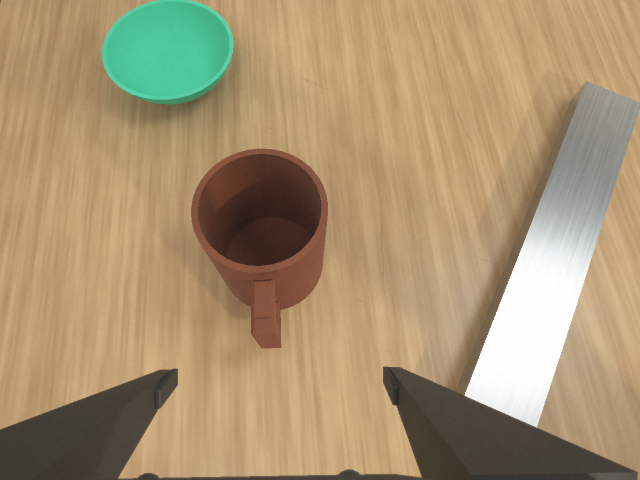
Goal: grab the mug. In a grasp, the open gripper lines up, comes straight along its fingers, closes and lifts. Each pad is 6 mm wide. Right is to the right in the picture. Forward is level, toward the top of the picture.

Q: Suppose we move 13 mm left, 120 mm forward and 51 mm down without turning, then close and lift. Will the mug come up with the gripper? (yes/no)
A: no
